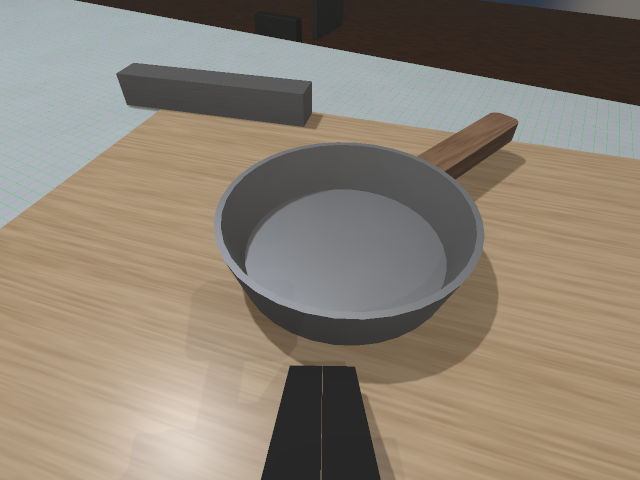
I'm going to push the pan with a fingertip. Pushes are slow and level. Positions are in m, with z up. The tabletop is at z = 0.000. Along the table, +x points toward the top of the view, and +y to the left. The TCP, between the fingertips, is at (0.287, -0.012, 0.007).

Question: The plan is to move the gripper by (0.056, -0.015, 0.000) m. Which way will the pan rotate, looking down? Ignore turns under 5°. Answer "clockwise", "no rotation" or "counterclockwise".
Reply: no rotation
